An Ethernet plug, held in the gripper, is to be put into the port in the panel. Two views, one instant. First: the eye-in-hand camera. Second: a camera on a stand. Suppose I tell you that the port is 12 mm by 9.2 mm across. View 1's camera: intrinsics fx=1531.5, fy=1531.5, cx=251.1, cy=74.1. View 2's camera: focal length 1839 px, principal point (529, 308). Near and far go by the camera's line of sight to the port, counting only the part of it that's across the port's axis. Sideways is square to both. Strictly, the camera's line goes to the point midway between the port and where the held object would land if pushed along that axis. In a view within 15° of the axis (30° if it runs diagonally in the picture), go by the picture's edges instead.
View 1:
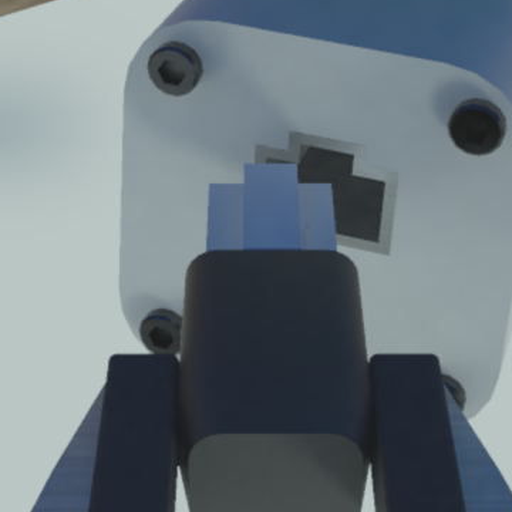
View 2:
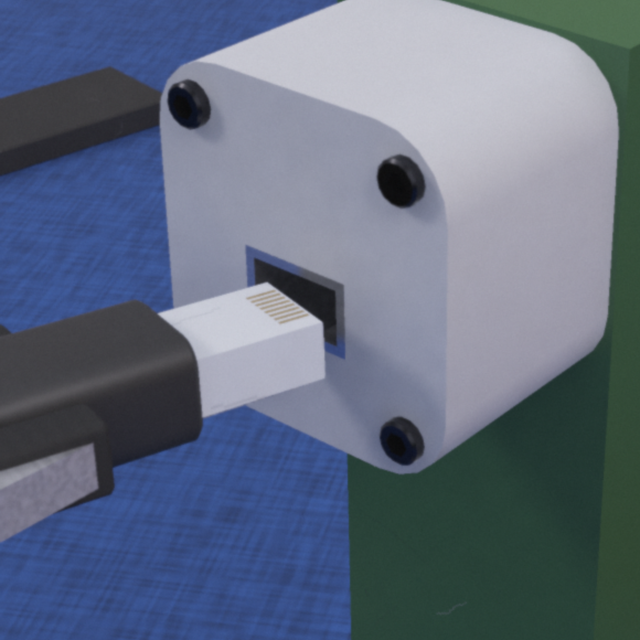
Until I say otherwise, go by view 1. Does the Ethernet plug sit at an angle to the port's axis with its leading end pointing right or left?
Left
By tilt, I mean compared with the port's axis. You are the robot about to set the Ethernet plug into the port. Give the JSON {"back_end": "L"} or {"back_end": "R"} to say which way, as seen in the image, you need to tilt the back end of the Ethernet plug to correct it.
{"back_end": "L"}
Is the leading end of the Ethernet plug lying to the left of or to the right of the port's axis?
Left
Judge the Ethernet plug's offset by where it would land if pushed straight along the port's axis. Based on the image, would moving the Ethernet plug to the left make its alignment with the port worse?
Yes
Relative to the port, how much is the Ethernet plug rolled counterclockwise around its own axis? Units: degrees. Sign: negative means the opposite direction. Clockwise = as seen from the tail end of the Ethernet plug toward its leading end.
3
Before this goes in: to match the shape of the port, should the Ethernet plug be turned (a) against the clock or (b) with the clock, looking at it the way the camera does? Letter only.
b
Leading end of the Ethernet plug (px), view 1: (269, 211)
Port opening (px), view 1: (322, 199)
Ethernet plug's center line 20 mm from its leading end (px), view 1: (272, 337)
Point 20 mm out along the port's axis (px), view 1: (262, 309)
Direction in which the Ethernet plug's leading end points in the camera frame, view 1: [0.00, -0.45, 0.89]
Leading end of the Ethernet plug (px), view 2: (297, 329)
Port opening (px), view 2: (295, 301)
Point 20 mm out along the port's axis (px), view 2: (161, 376)
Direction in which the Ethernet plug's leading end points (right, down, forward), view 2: [0.81, -0.26, 0.53]
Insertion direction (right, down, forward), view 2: [0.59, -0.38, 0.71]
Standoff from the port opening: 0.42 cm
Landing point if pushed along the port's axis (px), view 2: (323, 313)
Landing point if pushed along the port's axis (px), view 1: (282, 191)
